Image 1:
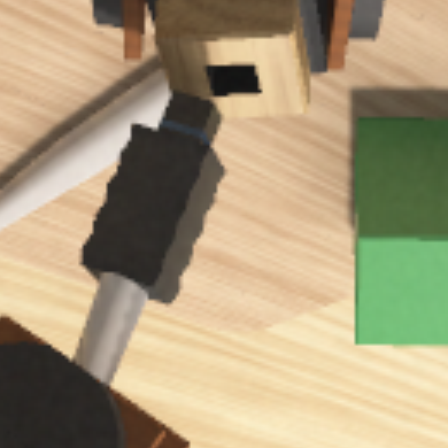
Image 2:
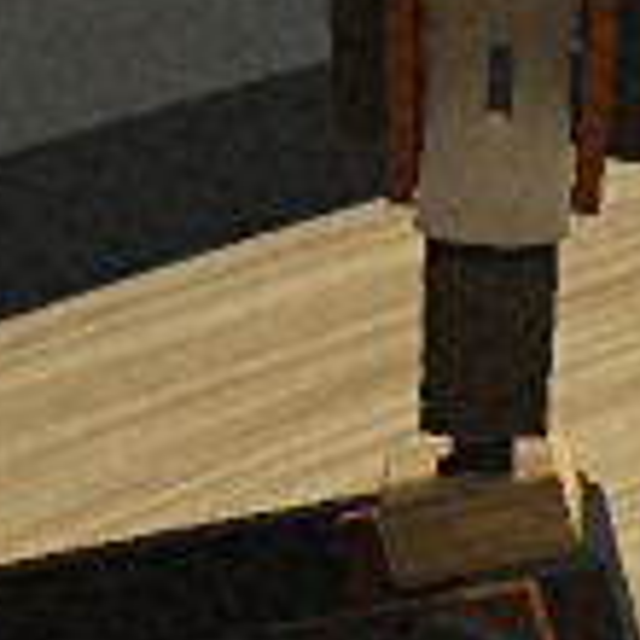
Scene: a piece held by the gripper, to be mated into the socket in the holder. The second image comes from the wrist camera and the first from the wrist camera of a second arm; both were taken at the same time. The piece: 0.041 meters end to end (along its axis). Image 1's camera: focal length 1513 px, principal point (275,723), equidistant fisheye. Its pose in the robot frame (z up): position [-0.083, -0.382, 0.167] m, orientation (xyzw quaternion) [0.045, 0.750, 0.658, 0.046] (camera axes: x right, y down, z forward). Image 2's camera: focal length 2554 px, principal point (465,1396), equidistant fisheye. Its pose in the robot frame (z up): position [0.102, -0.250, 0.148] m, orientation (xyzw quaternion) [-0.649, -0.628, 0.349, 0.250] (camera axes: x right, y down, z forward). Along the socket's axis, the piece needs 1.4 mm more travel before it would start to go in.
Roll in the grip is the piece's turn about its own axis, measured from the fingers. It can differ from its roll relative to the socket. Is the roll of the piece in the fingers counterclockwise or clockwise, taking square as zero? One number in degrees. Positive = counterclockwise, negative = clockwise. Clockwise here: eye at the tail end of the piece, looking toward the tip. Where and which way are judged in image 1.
0

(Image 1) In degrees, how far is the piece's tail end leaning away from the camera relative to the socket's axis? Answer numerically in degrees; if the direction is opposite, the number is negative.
+21

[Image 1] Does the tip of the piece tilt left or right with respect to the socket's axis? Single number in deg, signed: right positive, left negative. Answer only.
+17

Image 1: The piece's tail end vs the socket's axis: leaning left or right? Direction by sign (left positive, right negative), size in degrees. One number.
+17

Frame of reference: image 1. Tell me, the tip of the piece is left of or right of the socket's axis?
left

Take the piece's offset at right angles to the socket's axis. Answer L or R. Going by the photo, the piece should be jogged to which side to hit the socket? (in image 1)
R

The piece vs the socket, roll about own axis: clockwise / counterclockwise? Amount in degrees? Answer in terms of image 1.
clockwise, 3°

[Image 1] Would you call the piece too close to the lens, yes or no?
No

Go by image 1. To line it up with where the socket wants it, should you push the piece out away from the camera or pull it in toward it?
Pull in

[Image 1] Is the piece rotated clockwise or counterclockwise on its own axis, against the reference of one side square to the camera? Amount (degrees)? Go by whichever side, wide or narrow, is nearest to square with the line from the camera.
Unclear from this view: probably between 7° clockwise and 22° counterclockwise. A closer look or another angle would help.
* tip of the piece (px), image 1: (198,103)
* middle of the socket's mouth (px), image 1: (233,80)
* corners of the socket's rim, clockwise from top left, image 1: (204,66), (255,63), (262,93), (212,96)
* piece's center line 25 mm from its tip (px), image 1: (99,351)
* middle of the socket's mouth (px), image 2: (468,460)
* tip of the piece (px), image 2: (482,453)
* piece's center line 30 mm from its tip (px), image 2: (501,70)
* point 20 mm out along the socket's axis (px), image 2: (387,183)
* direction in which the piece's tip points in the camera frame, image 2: [-0.03, 0.48, 0.88]
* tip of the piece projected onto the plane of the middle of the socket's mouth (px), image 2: (487,472)
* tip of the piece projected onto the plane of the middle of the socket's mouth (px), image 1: (199,91)

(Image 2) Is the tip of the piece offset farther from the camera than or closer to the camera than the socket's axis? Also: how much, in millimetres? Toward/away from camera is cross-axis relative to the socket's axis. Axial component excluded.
closer, 4 mm
